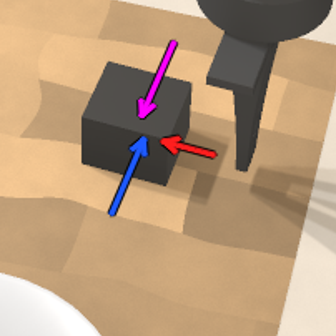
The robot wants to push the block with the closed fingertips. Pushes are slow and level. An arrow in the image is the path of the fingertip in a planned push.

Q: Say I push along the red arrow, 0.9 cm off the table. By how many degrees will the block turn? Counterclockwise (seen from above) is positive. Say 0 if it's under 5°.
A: 0
